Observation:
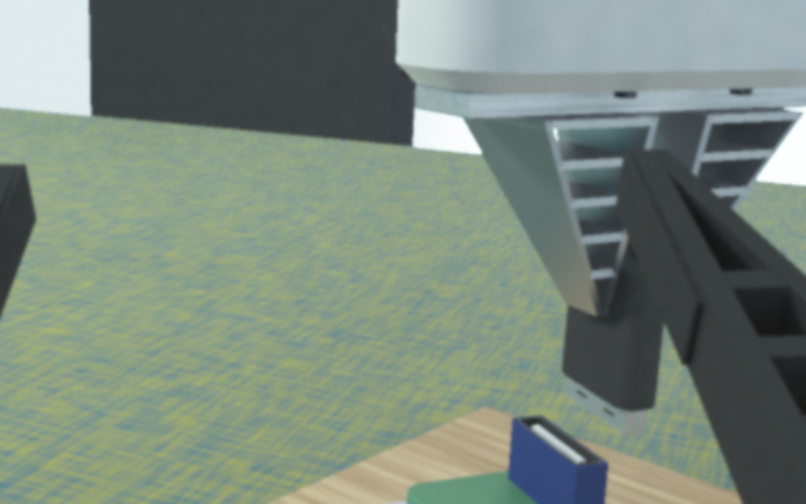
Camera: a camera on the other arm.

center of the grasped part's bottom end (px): (603, 413)
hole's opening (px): (558, 439)
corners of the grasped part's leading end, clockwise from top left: (564, 394), (583, 392), (647, 434), (626, 436)
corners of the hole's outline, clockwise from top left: (518, 419), (539, 416), (601, 461), (578, 464)
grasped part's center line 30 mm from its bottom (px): (615, 300)
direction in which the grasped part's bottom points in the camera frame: [-0.04, 0.98, 0.22]
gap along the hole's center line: 9 mm
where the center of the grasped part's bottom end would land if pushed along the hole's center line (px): (600, 446)
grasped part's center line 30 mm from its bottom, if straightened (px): (614, 300)
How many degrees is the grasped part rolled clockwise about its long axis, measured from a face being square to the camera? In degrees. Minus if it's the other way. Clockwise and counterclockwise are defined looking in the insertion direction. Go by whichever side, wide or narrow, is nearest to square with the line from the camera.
-35
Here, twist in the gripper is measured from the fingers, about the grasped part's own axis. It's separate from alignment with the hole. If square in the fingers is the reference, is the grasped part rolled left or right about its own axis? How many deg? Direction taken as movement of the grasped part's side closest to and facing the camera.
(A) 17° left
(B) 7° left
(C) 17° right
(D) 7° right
B
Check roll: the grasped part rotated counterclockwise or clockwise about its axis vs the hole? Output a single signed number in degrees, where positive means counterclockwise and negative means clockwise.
-1
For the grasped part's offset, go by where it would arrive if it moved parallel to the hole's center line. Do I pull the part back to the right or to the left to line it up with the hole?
left
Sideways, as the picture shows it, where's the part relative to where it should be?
Too far right
